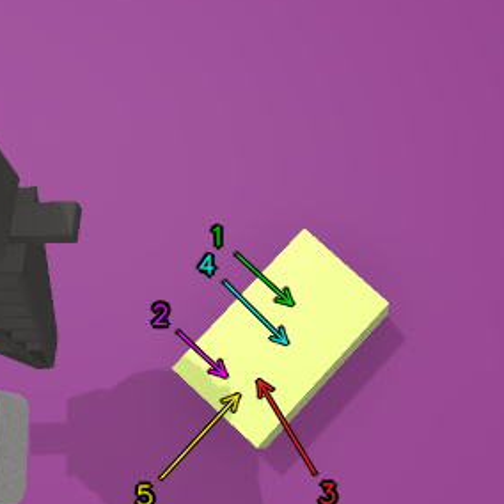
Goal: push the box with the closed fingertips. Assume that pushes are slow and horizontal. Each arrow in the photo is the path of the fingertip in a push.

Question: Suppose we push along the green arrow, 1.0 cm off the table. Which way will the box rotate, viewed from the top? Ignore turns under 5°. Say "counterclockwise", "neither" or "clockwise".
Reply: clockwise
